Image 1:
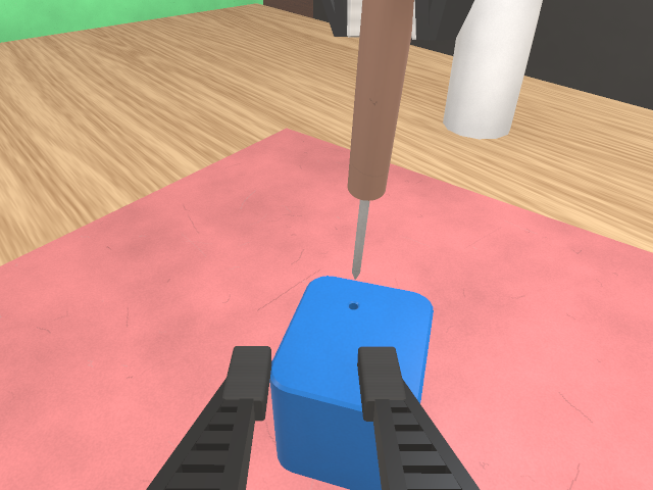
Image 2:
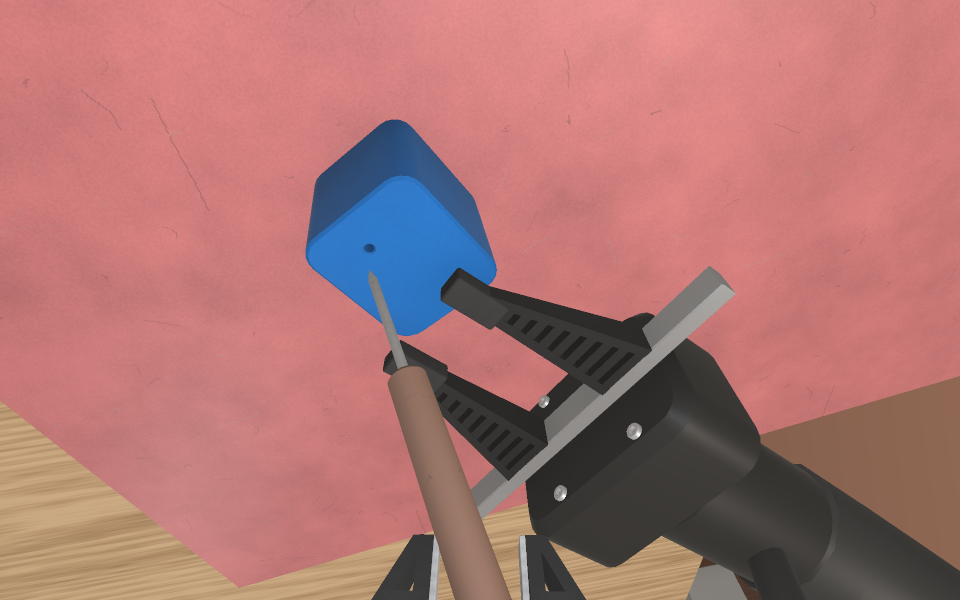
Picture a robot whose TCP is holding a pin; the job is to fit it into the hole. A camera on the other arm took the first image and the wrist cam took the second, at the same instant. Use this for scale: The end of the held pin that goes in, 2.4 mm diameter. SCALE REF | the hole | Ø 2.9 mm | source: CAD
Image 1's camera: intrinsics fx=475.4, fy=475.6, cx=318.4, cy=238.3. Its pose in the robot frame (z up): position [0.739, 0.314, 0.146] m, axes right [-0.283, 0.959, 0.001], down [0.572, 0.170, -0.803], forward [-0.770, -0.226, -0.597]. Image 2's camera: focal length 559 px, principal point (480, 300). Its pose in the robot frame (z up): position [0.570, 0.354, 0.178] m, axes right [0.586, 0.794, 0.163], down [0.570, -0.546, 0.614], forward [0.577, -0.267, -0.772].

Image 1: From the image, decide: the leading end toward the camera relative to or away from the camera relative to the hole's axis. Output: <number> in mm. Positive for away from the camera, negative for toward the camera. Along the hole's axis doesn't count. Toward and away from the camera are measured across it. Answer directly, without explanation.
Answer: 0.0
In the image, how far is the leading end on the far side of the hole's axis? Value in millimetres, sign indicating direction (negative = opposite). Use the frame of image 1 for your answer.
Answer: 0.0
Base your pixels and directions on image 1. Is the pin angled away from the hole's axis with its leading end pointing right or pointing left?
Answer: Left
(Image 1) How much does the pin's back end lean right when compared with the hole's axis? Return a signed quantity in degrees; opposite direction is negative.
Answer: 2
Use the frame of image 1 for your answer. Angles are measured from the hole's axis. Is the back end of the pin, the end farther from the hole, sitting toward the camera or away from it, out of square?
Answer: Toward the camera
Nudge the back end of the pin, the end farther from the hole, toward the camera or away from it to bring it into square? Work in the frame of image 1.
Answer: Away from it
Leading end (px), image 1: (355, 279)
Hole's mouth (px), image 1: (353, 305)
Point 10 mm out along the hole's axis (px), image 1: (354, 281)
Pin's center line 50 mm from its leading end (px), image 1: (371, 146)
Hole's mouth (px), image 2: (369, 249)
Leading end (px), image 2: (369, 270)
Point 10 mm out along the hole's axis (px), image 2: (369, 269)
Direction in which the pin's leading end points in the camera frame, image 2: [-0.35, -0.68, 0.64]
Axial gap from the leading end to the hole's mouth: 10.8 mm
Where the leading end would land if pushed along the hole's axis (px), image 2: (369, 249)
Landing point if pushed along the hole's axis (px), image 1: (353, 305)
